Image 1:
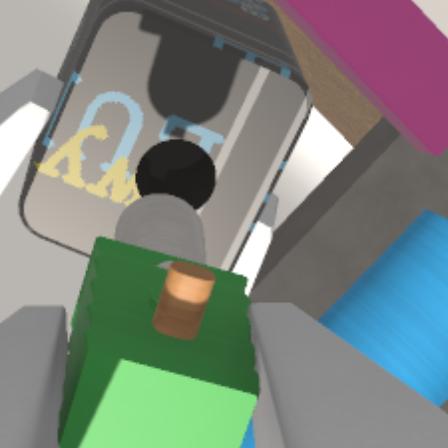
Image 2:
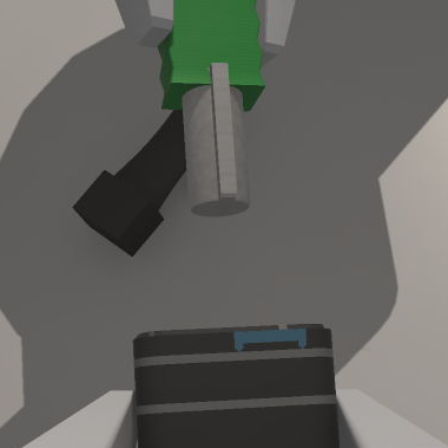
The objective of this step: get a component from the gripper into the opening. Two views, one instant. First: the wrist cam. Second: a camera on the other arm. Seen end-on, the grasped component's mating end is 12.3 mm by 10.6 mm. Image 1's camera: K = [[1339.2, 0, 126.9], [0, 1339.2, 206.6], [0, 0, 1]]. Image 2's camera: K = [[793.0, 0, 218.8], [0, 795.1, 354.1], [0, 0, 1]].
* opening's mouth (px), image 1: [175, 177]
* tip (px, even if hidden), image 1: [159, 234]
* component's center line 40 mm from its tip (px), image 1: [157, 392]
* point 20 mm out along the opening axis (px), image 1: [178, 231]
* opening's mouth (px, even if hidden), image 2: [241, 338]
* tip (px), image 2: [219, 208]
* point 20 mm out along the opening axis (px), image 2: [234, 223]
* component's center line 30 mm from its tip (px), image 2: [208, 42]
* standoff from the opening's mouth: 0.0225 m
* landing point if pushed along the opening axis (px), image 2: [227, 338]
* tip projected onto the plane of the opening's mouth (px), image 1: [158, 173]
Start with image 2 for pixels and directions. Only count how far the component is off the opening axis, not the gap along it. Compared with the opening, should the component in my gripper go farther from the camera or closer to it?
It should go farther from the camera.
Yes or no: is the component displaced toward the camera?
Yes
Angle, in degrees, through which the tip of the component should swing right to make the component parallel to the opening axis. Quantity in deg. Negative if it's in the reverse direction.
-0.5
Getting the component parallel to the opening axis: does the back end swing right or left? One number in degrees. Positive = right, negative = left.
0.5
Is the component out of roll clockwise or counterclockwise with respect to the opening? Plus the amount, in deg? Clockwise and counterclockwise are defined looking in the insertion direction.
counterclockwise, 7.5 degrees
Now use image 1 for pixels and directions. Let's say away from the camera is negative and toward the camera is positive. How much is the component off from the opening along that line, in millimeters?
+0.7 mm
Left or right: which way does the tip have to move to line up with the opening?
right
